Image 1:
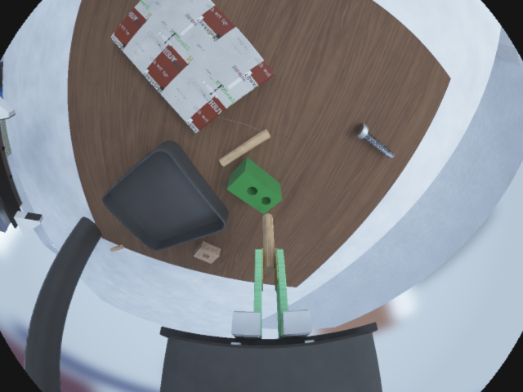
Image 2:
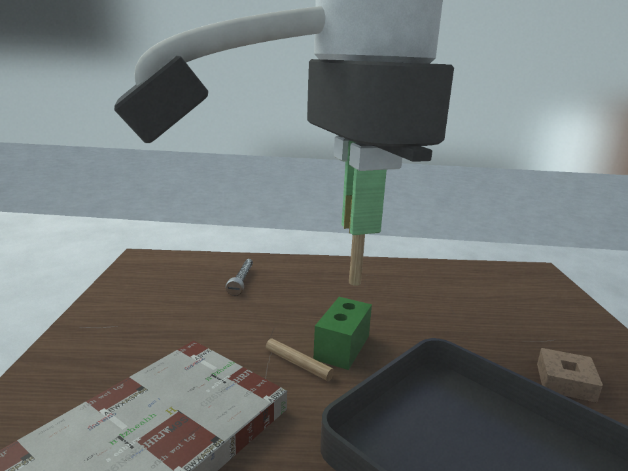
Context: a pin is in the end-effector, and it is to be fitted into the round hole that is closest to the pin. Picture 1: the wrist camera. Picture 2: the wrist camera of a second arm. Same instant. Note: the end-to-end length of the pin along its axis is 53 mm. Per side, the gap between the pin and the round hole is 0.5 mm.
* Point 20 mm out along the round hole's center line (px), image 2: (350, 281)
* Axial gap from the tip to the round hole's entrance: 17.7 mm
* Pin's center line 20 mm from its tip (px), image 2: (357, 257)
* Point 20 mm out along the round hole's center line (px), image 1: (266, 215)
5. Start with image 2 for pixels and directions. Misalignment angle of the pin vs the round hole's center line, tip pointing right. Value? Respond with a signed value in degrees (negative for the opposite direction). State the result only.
-0.2
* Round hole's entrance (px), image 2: (349, 306)
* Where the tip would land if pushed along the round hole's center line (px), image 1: (267, 204)
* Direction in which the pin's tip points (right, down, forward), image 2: [-0.04, 0.93, 0.36]
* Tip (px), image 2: (354, 282)
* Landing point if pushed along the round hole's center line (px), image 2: (353, 304)
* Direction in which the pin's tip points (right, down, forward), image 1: [0.00, -0.62, 0.79]
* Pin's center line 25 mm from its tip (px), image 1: (268, 239)
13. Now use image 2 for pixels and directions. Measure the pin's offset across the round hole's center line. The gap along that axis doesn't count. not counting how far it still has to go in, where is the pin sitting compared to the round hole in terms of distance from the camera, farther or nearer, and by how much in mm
farther, 3.0 mm
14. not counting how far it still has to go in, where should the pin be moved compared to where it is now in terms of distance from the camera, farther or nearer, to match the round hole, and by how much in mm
nearer, 3.0 mm
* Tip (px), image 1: (267, 217)
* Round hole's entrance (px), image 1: (265, 200)
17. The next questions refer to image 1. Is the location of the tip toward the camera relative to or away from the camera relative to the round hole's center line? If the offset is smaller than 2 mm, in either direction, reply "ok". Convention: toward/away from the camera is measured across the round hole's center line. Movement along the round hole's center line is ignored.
Away
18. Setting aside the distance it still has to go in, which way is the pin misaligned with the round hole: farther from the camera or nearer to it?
Farther
